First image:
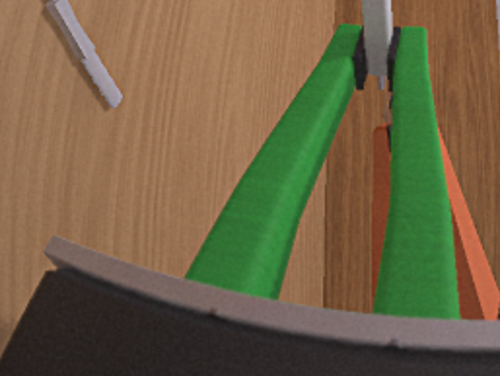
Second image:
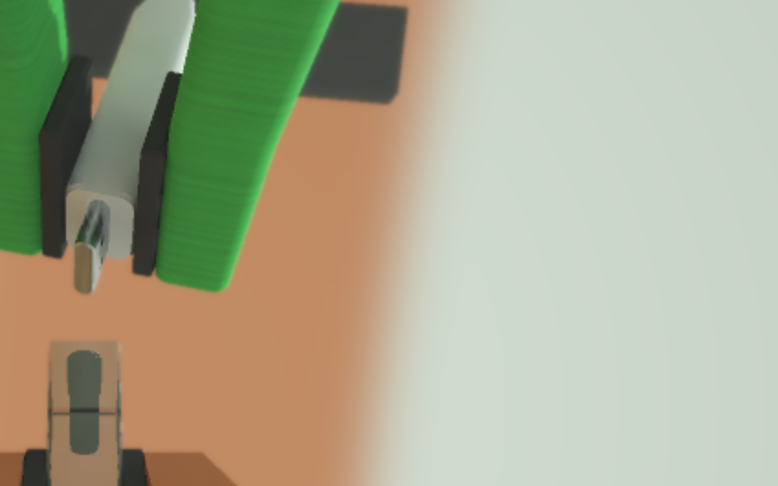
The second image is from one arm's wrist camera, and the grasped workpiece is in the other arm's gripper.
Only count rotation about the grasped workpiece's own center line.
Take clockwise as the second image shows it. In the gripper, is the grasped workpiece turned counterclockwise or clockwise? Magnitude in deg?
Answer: 0.0°
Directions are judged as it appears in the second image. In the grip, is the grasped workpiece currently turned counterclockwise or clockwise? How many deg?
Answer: 0.0°
